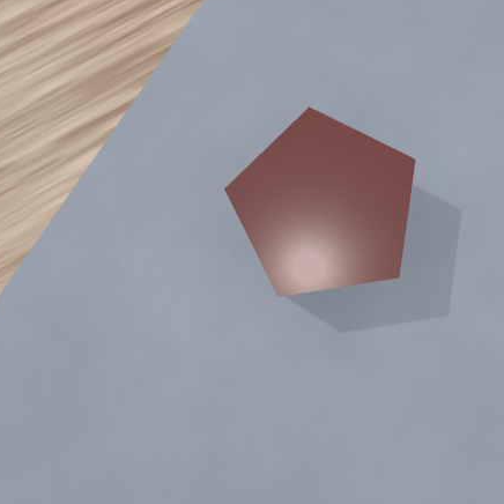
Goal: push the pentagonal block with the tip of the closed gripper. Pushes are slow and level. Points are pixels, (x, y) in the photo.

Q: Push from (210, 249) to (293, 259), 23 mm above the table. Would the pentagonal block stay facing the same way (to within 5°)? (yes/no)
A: no
